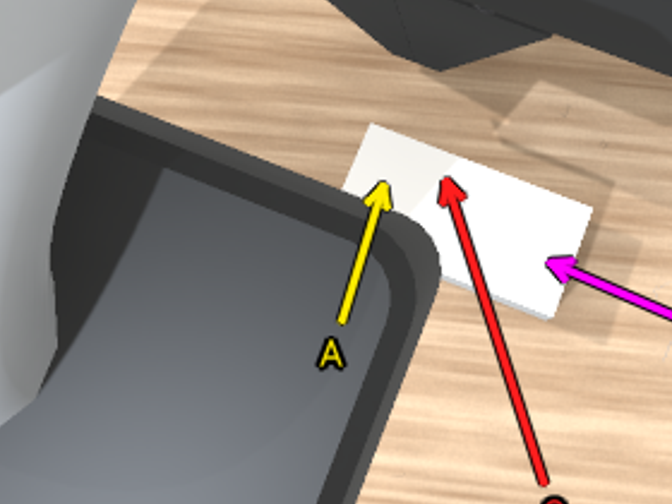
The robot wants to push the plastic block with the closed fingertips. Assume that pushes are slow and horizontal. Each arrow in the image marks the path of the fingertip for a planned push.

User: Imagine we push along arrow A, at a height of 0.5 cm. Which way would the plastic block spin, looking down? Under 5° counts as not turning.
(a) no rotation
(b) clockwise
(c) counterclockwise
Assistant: b
